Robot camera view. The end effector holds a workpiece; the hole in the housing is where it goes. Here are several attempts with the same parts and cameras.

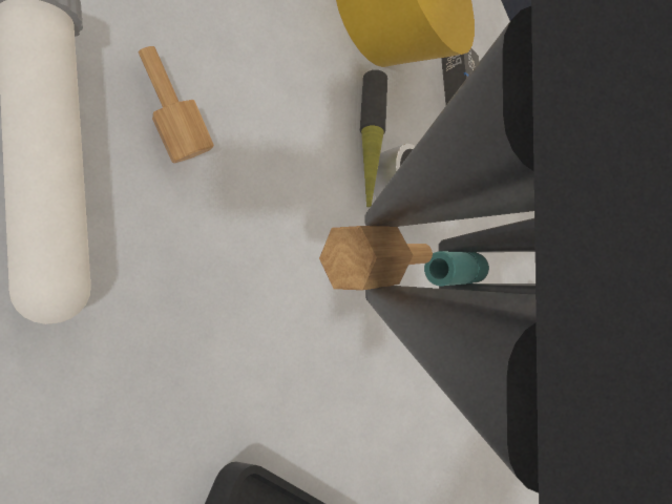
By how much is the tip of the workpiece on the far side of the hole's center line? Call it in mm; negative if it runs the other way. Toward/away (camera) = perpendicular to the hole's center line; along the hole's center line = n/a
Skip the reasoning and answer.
+2.0
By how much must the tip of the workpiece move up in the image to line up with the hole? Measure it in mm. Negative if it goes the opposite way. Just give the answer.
-4.3
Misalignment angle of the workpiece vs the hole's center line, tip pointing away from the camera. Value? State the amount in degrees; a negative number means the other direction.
0
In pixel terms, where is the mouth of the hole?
(439, 268)
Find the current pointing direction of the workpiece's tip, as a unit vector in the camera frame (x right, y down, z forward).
[0.63, -0.03, 0.78]

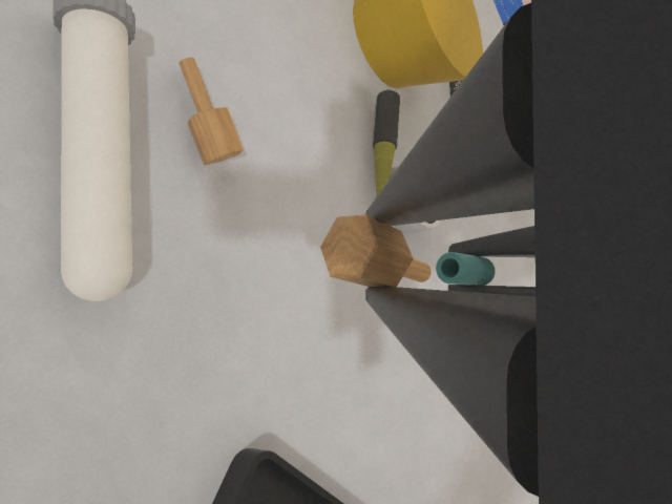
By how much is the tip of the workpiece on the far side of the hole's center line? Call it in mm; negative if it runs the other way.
-0.4
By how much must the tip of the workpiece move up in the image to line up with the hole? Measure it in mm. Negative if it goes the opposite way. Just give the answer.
+2.1
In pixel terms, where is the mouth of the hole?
(449, 267)
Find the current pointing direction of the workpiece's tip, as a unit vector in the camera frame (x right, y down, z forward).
[0.61, 0.20, 0.77]
